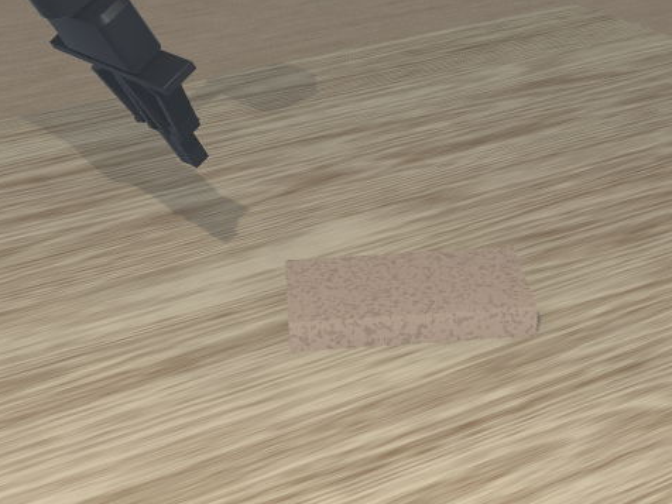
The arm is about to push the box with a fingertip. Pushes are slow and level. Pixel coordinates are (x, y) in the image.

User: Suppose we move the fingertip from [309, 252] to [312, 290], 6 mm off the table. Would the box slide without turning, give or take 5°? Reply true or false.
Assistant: false
